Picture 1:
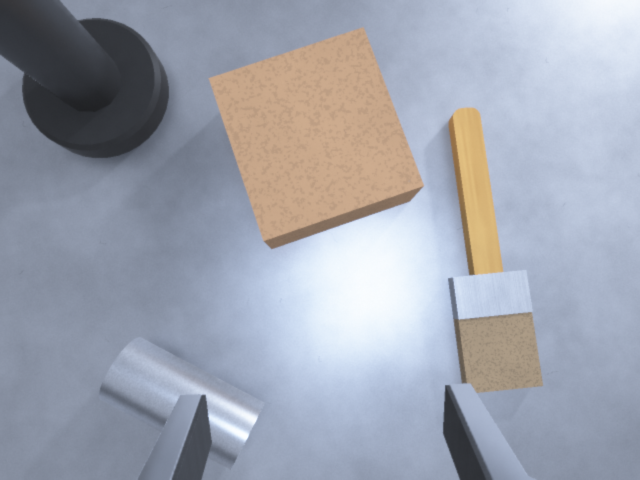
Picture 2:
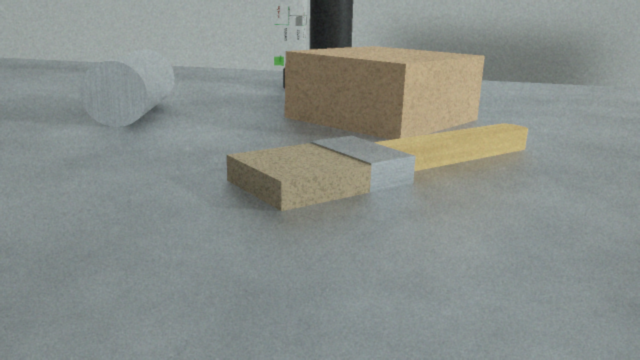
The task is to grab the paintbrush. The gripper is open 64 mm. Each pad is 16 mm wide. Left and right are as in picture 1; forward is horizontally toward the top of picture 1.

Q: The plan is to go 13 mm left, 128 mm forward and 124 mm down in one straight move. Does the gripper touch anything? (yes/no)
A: no
